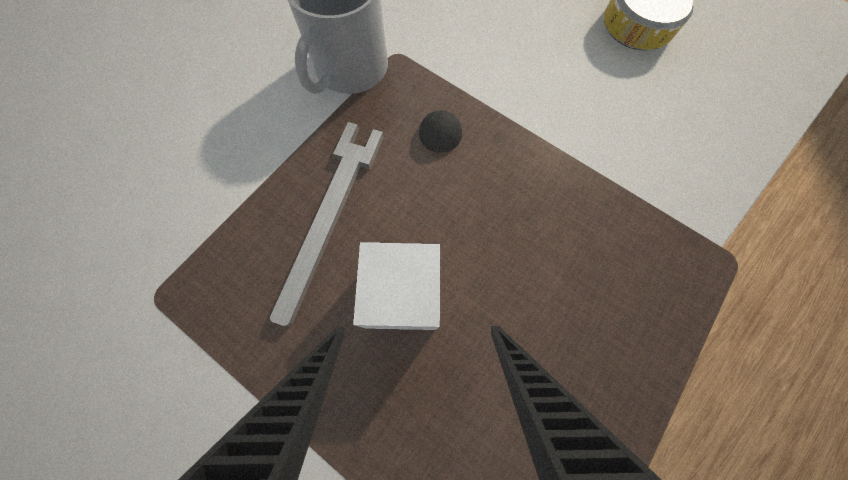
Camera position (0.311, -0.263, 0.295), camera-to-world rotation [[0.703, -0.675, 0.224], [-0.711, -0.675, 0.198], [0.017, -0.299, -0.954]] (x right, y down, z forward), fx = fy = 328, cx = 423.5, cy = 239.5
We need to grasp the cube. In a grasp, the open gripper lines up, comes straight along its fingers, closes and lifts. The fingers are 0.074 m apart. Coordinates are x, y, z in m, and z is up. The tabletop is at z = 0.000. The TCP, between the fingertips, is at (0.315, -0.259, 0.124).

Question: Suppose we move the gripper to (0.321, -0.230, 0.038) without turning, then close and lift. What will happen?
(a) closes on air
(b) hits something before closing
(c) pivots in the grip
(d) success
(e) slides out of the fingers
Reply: d

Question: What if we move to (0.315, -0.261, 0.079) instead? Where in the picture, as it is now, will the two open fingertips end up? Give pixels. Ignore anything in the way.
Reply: (361, 335) and (478, 334)

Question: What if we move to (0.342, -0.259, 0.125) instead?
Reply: (383, 292) and (524, 291)

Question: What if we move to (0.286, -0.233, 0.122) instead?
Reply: (267, 337) and (414, 336)

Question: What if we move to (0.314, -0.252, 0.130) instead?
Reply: (330, 323) and (481, 321)
